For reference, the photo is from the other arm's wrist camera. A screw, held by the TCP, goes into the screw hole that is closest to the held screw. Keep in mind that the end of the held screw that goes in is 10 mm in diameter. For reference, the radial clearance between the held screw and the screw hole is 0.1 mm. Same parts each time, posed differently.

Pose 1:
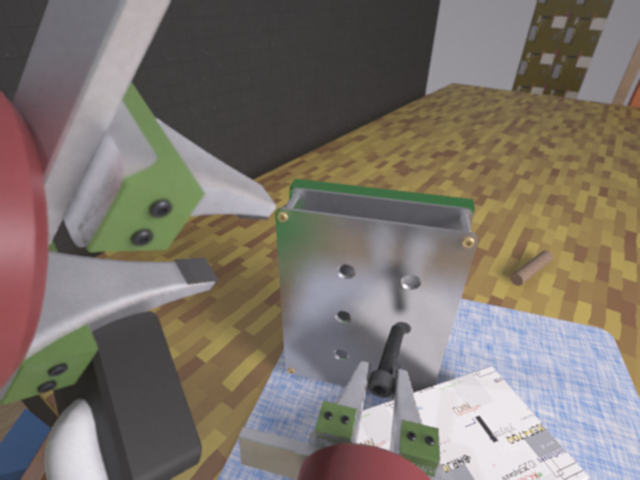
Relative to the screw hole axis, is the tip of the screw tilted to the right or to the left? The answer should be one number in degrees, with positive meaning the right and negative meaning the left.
8
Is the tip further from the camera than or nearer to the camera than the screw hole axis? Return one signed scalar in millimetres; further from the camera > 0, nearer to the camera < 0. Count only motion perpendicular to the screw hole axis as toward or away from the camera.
-8.7
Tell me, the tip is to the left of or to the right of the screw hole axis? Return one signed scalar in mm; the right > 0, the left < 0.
-2.8
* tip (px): (398, 329)
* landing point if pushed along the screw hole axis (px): (399, 318)

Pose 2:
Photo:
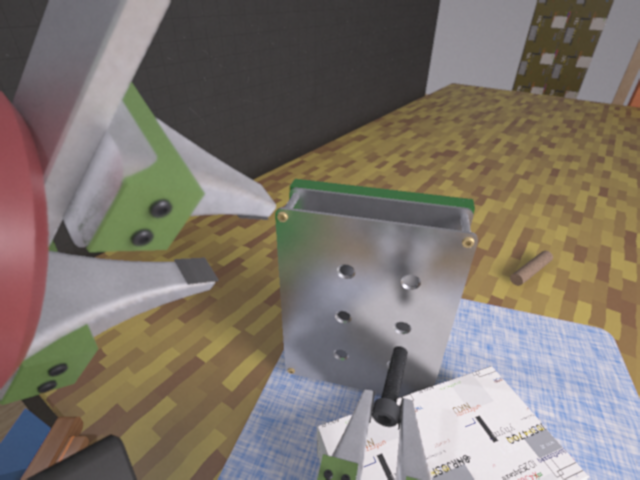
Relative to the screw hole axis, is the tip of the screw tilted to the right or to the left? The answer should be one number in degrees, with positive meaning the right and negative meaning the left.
7
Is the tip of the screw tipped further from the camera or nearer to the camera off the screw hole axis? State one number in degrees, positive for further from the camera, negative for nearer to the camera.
0
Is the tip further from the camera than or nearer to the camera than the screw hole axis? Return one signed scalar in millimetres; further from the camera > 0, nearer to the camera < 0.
-4.5
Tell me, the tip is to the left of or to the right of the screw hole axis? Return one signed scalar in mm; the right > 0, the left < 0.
0.3
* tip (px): (400, 350)
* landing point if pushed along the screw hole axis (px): (402, 323)

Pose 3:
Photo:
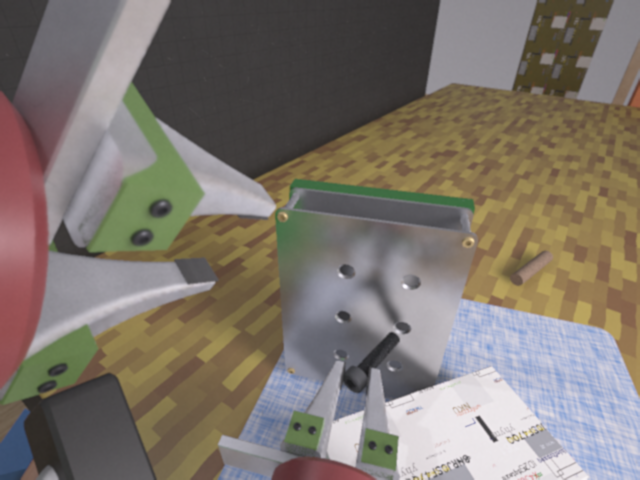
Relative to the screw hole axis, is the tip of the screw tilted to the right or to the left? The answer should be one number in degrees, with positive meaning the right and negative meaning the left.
28
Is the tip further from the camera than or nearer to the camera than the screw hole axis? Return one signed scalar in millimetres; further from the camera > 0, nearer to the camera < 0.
2.0
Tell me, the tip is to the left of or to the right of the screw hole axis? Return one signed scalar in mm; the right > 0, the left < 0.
-4.7
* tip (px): (394, 337)
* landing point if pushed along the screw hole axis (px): (395, 328)

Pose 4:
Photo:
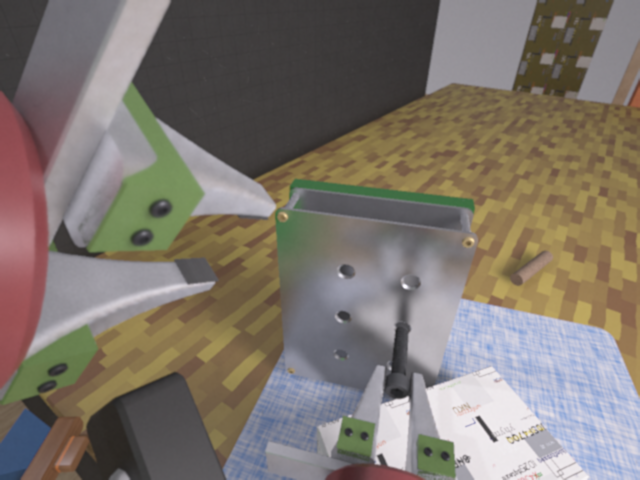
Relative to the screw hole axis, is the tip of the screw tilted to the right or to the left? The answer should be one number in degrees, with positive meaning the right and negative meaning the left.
0
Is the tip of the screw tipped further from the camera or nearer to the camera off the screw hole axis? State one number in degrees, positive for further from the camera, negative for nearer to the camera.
0
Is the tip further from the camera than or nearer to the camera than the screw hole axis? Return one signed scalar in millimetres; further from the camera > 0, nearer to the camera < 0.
0.0
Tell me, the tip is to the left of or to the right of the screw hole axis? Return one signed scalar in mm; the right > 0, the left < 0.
0.0
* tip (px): (401, 330)
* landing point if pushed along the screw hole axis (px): (402, 328)

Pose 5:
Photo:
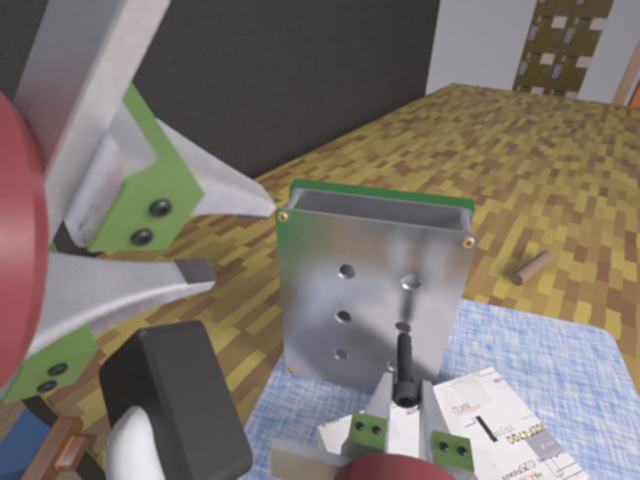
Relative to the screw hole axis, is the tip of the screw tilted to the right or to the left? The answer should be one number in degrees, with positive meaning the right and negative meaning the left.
-4
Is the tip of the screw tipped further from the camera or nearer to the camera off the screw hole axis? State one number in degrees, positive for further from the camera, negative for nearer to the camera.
1
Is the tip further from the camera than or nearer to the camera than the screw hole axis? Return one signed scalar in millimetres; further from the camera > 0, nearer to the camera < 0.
-1.0
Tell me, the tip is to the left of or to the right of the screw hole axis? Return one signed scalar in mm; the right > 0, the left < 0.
1.9
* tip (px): (404, 337)
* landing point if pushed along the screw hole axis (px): (405, 327)

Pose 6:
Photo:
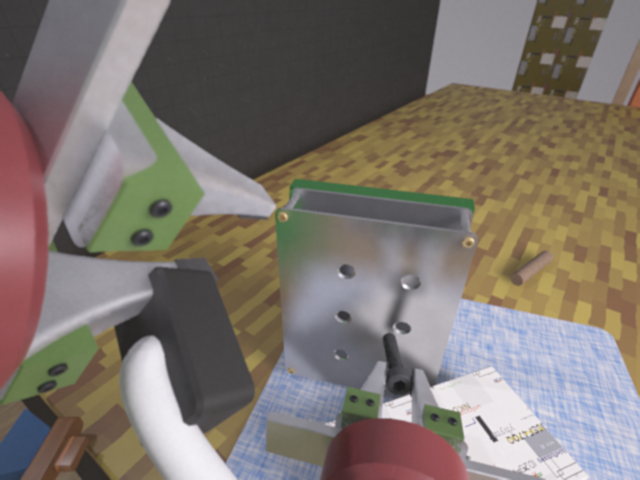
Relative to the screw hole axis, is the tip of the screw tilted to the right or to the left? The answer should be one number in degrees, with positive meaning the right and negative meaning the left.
-11
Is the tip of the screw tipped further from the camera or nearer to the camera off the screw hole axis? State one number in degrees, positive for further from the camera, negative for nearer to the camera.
15
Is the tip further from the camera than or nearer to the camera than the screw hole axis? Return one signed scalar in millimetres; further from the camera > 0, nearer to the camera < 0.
7.2
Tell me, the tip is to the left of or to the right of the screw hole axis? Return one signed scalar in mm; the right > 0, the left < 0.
-8.6
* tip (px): (389, 338)
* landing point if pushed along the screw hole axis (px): (389, 333)

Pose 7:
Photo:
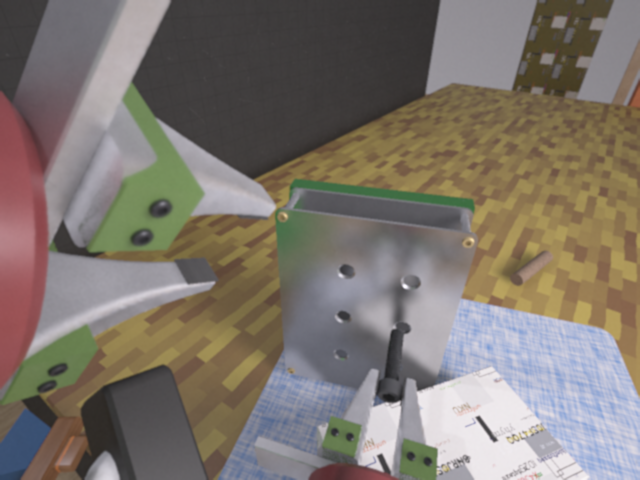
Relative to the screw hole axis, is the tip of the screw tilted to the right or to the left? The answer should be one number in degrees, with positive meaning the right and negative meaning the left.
2
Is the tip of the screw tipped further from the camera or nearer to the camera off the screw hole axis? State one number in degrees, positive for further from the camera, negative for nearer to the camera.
-4
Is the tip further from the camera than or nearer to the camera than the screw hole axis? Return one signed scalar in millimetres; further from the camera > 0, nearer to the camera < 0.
1.7
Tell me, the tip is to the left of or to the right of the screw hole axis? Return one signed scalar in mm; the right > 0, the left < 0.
-3.1
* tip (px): (397, 332)
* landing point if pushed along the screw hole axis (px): (397, 329)

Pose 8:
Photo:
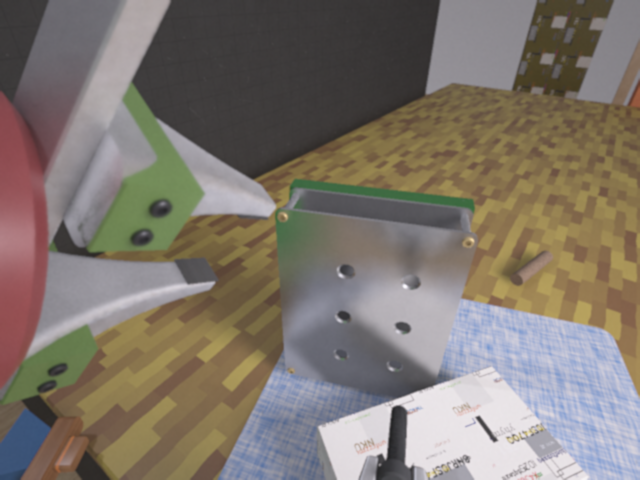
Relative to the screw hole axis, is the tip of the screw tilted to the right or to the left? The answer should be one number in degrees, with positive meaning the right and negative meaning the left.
0
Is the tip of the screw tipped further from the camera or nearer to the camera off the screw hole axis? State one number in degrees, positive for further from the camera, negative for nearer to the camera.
18
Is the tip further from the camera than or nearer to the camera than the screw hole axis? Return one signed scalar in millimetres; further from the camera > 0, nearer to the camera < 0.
4.5
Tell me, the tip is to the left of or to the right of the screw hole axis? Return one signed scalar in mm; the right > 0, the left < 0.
2.4
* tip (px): (399, 411)
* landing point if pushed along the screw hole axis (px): (405, 332)
